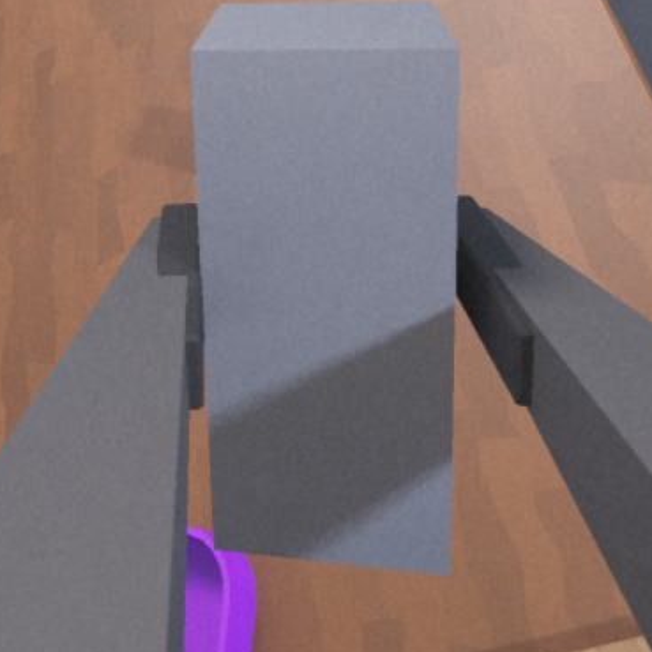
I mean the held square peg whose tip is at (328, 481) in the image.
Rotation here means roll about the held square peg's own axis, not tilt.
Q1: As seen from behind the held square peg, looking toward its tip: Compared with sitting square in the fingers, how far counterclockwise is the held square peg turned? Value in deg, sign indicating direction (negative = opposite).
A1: -7.8
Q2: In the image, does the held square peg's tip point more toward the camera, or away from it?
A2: away
